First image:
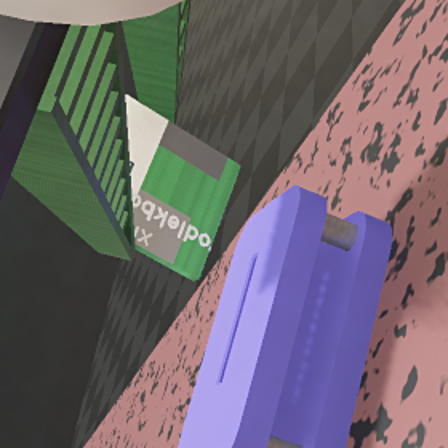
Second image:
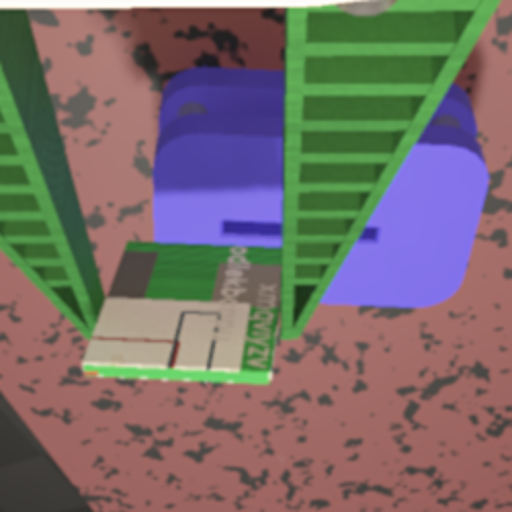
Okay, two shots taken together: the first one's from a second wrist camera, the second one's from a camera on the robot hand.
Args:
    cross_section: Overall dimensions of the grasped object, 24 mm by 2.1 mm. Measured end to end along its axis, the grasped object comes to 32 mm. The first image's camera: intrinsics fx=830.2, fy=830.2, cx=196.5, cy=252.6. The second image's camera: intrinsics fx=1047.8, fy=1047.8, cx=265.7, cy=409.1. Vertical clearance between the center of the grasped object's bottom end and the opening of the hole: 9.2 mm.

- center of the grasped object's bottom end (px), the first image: [218, 222]
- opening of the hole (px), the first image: [237, 317]
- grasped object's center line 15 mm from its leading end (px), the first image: [148, 181]
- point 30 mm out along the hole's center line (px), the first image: [81, 260]
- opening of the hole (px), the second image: [300, 232]
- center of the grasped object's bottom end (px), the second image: [207, 249]
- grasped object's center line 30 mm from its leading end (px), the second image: [178, 365]
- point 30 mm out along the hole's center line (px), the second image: [304, 369]
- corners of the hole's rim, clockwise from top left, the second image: [223, 221], [377, 229], [375, 241], [222, 235]
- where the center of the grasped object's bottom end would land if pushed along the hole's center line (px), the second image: [209, 211]
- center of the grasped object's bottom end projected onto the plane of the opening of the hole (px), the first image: [264, 240]
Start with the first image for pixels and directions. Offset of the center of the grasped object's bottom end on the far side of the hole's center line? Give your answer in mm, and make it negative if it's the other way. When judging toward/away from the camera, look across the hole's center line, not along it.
1
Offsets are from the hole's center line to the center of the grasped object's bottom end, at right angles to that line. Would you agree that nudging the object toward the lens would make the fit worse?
No
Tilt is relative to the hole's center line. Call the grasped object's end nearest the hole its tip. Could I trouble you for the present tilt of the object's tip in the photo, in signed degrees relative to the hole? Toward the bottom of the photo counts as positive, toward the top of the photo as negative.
+8°
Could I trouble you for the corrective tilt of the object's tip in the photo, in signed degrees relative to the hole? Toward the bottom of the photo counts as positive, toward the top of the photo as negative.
-8°
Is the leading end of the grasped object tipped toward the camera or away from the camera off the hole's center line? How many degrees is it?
away, 9°
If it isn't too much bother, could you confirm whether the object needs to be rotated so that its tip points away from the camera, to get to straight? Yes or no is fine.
No
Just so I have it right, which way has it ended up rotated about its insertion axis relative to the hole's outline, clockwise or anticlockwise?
Anticlockwise
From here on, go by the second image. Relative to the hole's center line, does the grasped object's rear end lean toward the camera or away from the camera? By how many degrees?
toward, 11°
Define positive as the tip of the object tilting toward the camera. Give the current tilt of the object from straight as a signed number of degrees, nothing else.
-11
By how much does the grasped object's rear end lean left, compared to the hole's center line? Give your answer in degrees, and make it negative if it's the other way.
5
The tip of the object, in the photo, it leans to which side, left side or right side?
right
